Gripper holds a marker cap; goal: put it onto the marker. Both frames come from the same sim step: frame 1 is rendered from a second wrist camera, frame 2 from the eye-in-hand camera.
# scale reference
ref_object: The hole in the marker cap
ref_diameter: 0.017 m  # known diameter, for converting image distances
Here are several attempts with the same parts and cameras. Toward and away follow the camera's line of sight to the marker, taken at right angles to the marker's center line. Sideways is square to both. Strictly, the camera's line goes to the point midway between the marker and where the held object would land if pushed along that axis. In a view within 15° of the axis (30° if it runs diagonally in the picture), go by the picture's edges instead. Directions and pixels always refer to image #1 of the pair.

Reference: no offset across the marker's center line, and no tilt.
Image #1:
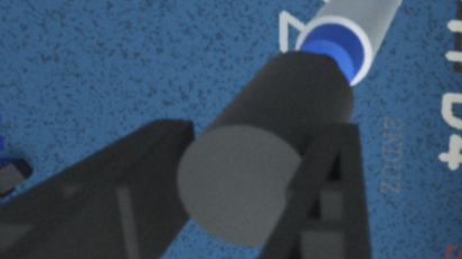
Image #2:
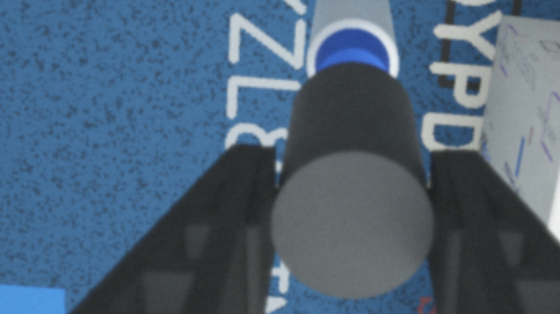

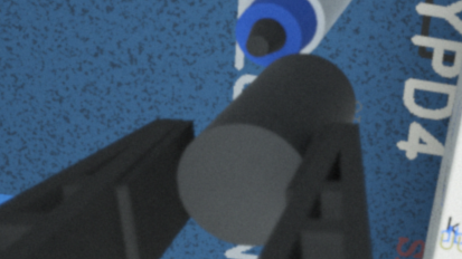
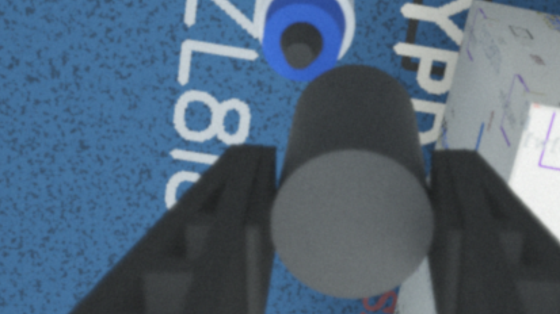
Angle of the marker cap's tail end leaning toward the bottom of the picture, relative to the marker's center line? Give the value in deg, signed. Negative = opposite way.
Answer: -1

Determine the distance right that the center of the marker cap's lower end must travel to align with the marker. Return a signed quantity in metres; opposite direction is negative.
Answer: -0.0093

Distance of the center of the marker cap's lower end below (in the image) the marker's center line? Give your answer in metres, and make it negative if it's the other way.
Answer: 0.0111

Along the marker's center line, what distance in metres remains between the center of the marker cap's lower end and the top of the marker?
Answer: 0.0019 m

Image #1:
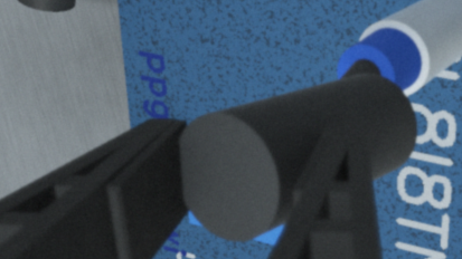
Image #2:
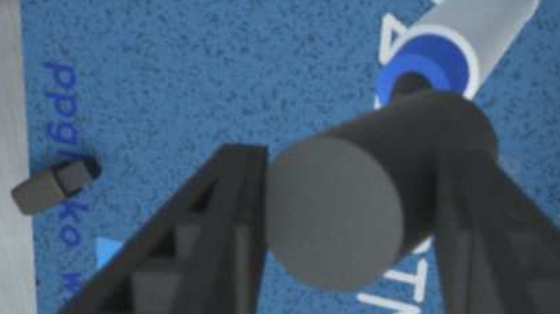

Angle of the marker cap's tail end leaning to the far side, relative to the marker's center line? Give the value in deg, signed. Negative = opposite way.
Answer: 1

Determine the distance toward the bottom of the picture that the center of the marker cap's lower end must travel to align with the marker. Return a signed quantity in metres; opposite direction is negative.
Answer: -0.0092

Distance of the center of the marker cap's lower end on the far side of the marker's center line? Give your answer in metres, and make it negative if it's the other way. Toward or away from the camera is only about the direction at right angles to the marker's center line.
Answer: -0.0038

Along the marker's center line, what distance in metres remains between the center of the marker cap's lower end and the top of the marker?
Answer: 0.0053 m

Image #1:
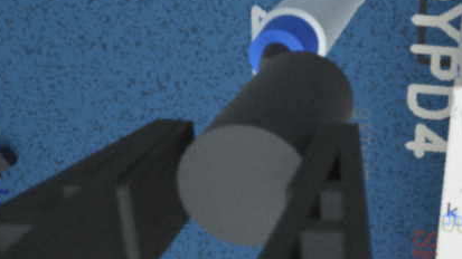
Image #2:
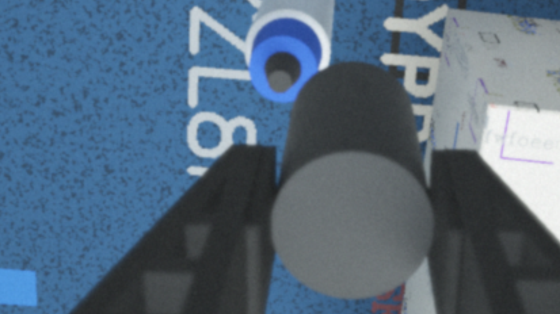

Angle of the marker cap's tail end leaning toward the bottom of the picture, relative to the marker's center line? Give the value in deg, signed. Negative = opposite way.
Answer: 0

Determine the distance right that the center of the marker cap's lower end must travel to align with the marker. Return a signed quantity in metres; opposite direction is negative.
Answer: -0.0141

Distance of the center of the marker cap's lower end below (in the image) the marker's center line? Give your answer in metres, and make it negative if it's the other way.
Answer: -0.0013

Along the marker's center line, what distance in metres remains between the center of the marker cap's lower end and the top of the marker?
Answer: 0.0264 m
